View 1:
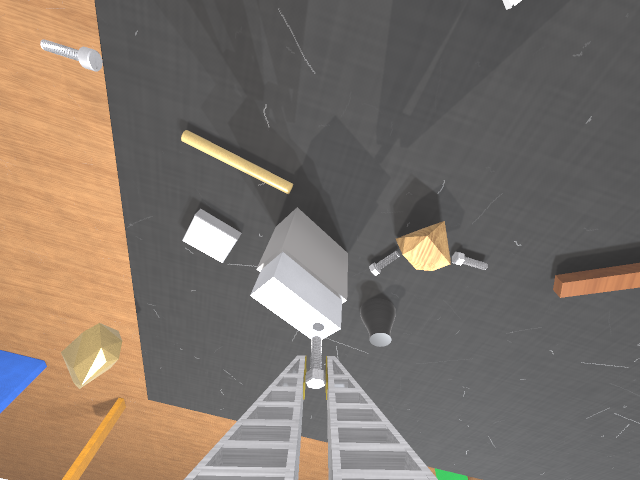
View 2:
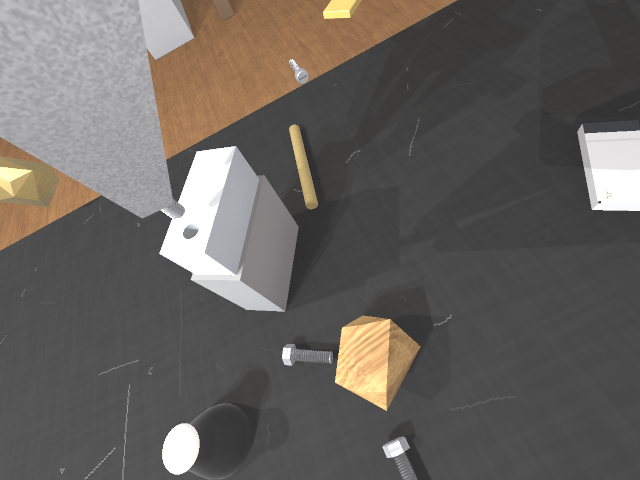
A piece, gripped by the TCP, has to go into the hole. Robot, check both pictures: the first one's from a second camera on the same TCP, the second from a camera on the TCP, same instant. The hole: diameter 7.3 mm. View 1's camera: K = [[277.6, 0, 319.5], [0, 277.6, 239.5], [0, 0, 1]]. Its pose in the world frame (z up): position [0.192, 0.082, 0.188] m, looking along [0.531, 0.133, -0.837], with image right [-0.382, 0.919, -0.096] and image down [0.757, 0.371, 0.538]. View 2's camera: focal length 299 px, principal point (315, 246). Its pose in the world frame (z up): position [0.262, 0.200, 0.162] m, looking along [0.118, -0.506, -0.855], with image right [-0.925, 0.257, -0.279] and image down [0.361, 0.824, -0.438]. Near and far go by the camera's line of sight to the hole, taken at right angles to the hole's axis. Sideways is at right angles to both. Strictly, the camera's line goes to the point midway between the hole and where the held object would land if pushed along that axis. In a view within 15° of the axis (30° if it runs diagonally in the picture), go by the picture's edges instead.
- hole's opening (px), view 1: (318, 327)
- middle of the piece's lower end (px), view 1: (316, 339)
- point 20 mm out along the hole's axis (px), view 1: (314, 356)
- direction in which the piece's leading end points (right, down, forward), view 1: [0.01, -0.54, 0.84]
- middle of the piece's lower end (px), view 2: (178, 212)
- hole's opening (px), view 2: (190, 231)
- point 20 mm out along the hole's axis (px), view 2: (153, 202)
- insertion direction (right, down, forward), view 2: [0.28, 0.44, 0.85]
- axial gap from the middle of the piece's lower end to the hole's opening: 10.5 mm
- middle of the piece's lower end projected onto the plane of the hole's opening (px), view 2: (196, 227)
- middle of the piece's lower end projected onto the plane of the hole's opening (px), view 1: (318, 324)
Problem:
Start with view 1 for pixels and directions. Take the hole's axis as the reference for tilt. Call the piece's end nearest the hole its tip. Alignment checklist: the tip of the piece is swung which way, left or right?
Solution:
left
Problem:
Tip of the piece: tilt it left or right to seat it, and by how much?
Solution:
Right by 5°
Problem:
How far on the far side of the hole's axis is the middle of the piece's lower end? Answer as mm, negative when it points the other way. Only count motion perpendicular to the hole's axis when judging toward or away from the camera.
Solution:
-2.5
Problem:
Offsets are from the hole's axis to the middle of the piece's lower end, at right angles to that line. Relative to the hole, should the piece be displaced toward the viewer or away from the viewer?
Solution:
Away from the viewer
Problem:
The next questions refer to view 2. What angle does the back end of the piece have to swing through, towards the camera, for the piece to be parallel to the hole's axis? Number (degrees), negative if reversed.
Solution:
-5
